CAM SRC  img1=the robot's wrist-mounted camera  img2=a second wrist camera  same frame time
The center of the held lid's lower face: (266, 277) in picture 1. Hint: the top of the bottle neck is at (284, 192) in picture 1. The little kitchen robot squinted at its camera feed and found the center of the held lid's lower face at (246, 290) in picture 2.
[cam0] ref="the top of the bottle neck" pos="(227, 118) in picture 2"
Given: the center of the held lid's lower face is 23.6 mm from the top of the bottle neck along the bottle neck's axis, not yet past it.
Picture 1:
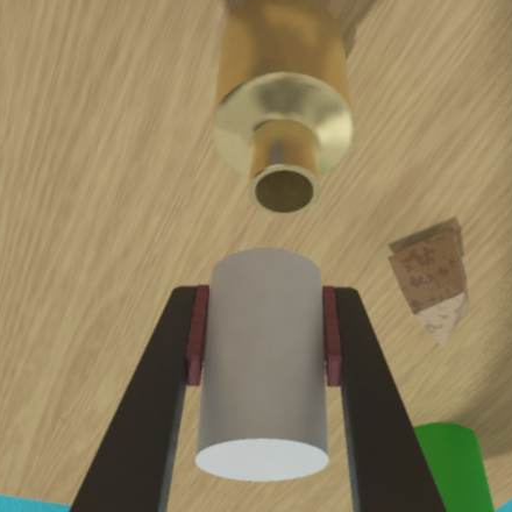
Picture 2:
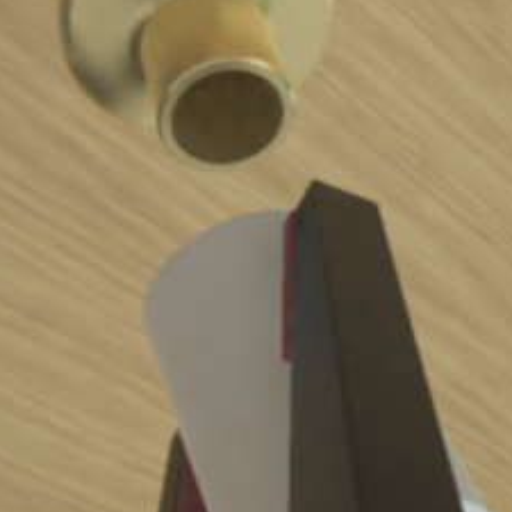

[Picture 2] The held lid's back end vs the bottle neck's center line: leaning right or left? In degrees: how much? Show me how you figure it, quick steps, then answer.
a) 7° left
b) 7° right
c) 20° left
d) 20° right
Leading end at (246, 290)
10 mm back along its center line: (281, 370)
If it were straight, that would be at (266, 367)
The difference has a component of 13.9 px right
At about 11.54 px/mm, that's 13.9 / 11.54 = 1.2 mm
Its back end leans asin(1.2 / 10) = 7° that way, so its leading end points left
=> b

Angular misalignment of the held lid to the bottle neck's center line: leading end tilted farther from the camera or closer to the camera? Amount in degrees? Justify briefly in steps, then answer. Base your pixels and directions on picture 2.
If it were straight, the held lid would be seen about 44° from end-on
It's seen about 49° from end-on
Its back end leans 49 - 44 = 5° farther from the camera, so its leading end points closer to the camera
=> Closer, 5°

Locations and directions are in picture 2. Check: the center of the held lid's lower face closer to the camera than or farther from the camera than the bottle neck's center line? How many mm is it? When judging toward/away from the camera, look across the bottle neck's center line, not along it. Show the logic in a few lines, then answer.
Picture 2: leading end at (246, 290), bottle neck at (227, 118)
Picture 1: leading end at (266, 277), bottle neck at (284, 192)
Let g be the gap along the axis, d the offset away from picture 2's camera, and s the offset to the right in picture 2
s ≈ -2.8 mm
In picture 2 it looks 15.8 mm out along the axis: 0.59 g + 0.81 d + 0.01 s = 15.8
In picture 1 it looks -3.4 mm across the axis (right is positive): -0.83 d + 0.56 s = -3.4
Solving: g = 23.8 mm, d = 2.2 mm
=> Farther, 2.2 mm

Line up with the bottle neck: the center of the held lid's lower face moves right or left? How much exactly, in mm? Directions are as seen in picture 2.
Right, 2.8 mm
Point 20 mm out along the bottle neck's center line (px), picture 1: (285, 265)
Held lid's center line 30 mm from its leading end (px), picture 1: (262, 448)
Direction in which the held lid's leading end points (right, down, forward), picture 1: [-0.01, -0.76, 0.65]
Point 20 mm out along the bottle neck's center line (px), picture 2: (263, 238)
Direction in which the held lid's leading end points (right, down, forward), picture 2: [-0.36, -0.57, 0.74]
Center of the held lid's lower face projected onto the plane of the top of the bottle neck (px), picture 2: (207, 141)
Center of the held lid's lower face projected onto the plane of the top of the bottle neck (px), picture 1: (267, 188)

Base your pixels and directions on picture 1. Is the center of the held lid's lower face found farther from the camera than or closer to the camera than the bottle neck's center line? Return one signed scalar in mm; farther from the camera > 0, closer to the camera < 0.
-1.0

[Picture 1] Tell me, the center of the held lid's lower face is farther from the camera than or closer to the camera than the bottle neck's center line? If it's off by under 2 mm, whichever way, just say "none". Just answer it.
none
